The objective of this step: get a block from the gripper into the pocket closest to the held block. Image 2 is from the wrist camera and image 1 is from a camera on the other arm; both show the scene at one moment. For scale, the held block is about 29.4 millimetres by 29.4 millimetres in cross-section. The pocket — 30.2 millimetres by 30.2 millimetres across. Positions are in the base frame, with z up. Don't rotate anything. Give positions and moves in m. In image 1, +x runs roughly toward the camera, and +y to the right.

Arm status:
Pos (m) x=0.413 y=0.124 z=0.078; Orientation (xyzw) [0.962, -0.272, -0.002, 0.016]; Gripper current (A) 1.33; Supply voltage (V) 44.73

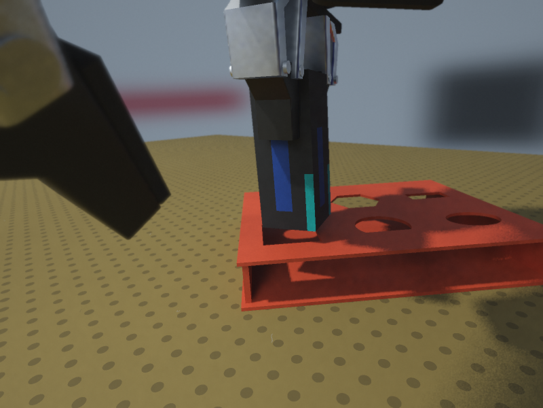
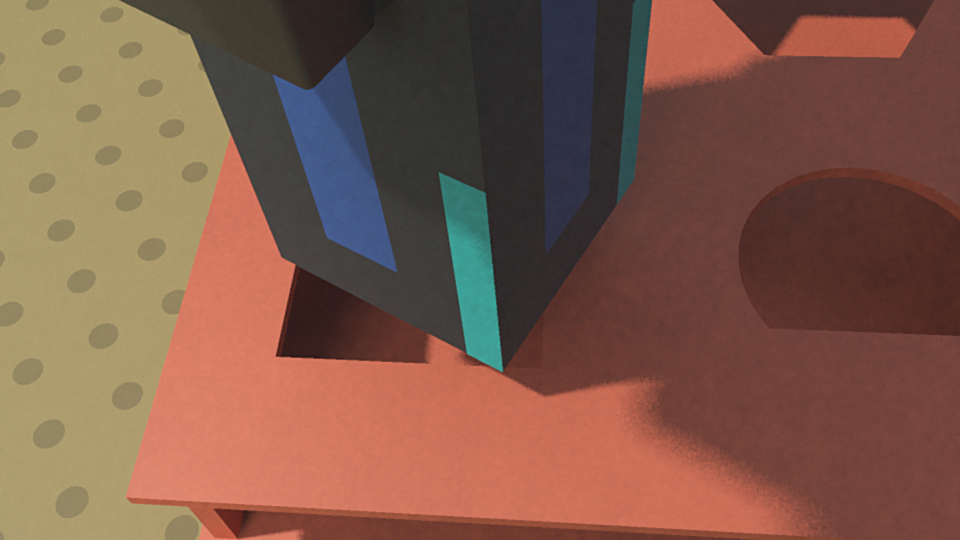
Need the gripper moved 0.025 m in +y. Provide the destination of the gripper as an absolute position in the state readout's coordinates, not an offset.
x=0.413 y=0.149 z=0.078
